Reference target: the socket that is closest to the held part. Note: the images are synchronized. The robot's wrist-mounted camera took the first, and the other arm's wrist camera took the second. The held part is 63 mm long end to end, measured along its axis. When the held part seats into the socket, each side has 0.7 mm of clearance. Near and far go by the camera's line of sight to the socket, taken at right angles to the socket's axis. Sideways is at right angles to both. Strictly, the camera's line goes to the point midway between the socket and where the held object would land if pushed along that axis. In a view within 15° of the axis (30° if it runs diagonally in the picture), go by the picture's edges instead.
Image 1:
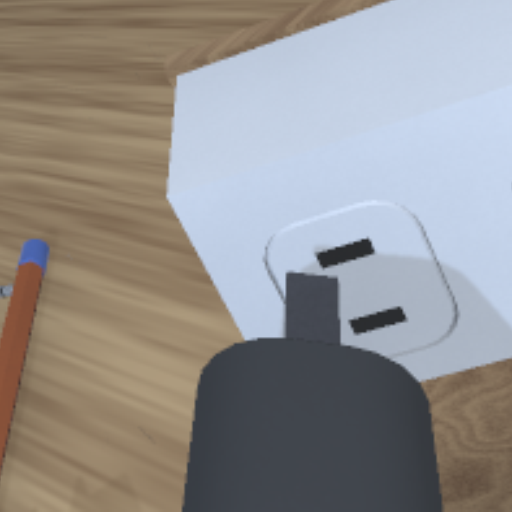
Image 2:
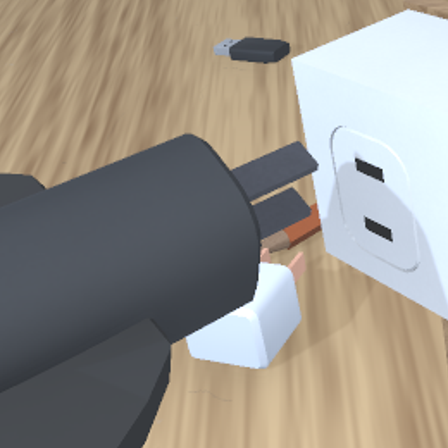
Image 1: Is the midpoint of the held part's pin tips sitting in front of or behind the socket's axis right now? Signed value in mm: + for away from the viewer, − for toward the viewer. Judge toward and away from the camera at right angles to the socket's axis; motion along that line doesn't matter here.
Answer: -6
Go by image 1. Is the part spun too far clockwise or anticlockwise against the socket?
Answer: clockwise
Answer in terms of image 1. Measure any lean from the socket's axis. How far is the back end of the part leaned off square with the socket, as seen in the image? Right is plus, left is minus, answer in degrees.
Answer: -4.7°
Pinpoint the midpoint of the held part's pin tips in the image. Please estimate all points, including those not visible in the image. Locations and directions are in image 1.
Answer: (307, 314)
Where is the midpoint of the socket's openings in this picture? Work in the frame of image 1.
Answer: (361, 287)
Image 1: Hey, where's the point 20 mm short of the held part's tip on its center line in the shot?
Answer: (307, 460)
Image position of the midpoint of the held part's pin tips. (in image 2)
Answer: (306, 178)
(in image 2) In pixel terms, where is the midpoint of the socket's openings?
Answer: (373, 199)
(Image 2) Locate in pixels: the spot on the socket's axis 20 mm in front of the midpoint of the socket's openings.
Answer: (284, 252)
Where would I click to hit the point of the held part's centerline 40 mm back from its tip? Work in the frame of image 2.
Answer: (80, 284)
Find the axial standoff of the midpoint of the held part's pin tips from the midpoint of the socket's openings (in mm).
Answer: 10 mm
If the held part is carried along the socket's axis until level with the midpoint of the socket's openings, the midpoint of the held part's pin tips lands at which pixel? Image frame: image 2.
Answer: (348, 155)
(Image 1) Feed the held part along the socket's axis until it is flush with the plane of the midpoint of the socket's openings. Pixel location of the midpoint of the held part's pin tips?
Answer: (302, 259)
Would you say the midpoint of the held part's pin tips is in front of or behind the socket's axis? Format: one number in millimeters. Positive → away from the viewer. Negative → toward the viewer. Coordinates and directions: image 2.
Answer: 0
